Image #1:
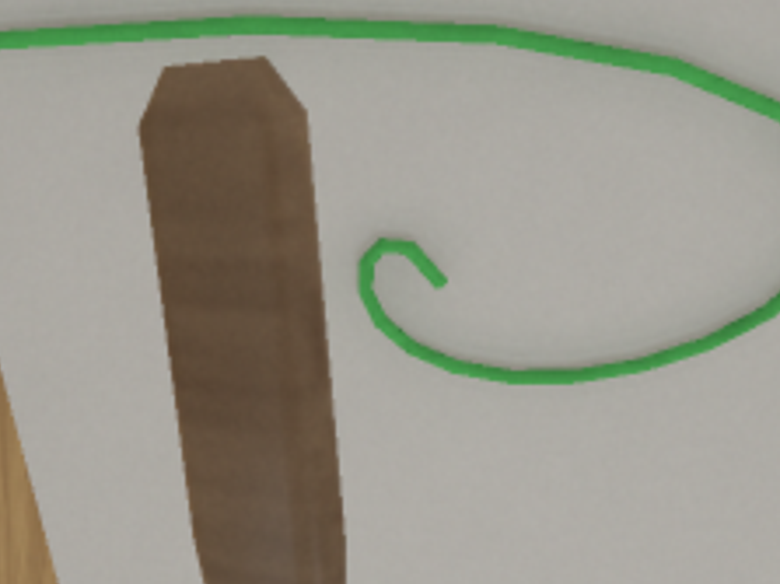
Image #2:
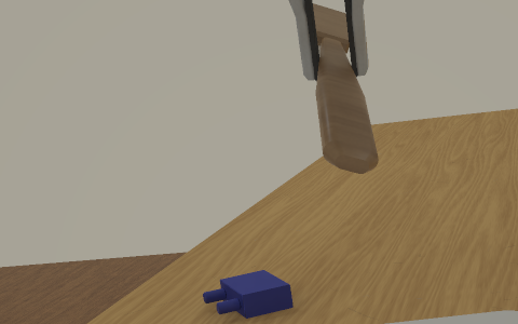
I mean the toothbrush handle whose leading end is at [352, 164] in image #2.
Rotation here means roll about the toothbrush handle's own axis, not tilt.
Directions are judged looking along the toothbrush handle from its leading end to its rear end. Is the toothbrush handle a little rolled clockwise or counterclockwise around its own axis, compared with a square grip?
clockwise

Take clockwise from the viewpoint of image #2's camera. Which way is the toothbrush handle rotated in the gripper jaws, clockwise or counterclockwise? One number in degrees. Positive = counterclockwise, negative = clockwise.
-25
